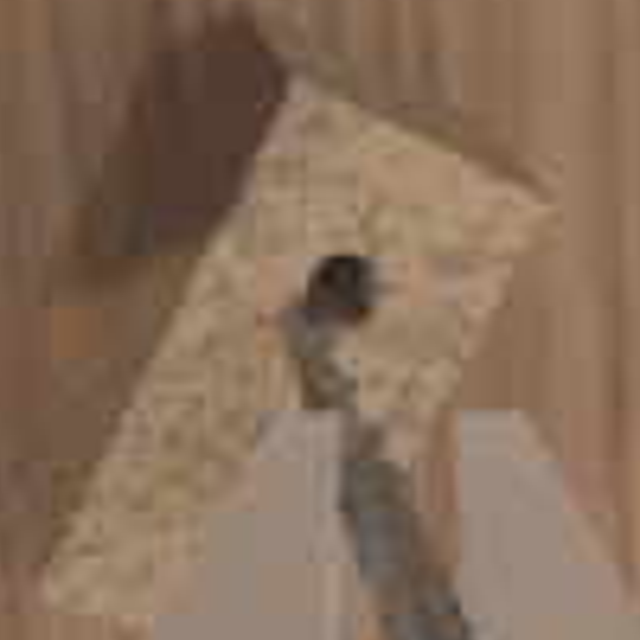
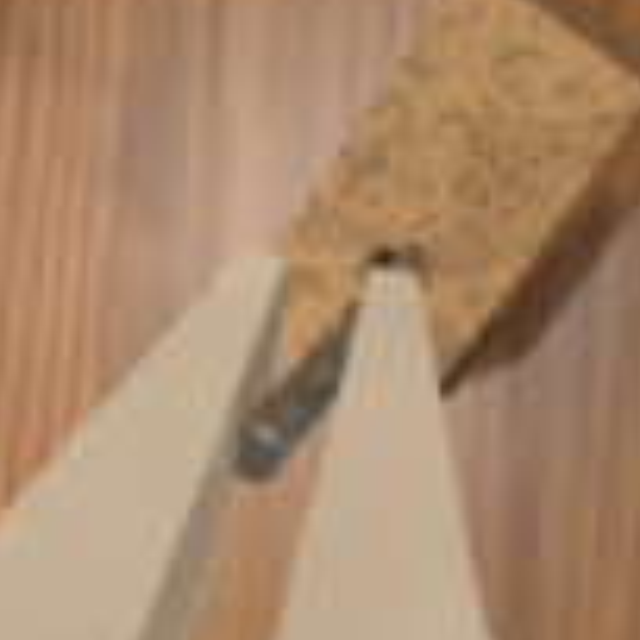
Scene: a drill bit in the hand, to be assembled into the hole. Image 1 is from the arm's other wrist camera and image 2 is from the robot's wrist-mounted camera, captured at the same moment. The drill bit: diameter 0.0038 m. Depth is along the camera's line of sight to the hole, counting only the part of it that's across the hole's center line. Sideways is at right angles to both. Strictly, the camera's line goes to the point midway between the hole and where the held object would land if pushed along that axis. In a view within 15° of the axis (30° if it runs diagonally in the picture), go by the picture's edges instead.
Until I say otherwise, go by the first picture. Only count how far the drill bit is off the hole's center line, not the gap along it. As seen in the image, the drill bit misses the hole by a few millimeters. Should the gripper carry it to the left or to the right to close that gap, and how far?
To the right, 3.2 mm

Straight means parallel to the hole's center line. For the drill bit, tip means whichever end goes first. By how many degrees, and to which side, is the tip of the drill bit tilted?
2.1° to the right

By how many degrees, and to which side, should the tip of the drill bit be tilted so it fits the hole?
2.1° to the left

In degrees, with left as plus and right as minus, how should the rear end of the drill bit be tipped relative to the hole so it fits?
-2.1°

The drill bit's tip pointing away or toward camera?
away
